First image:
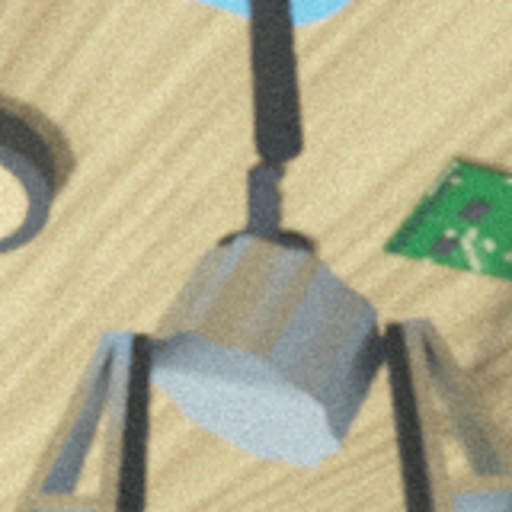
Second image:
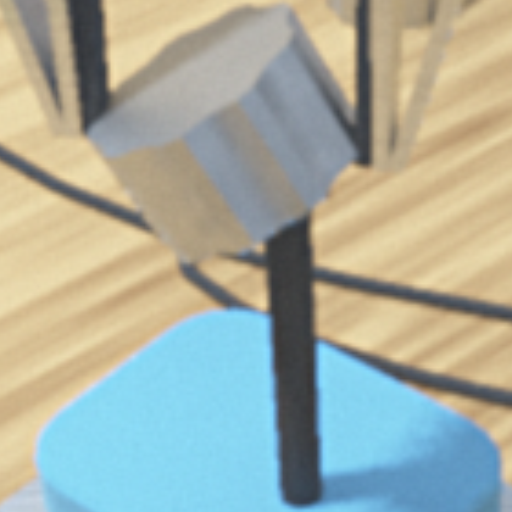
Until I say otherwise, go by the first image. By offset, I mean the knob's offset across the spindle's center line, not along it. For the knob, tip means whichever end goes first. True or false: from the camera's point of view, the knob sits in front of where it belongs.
False
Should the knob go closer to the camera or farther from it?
Closer
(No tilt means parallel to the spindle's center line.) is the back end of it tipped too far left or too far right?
left
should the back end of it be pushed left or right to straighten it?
right
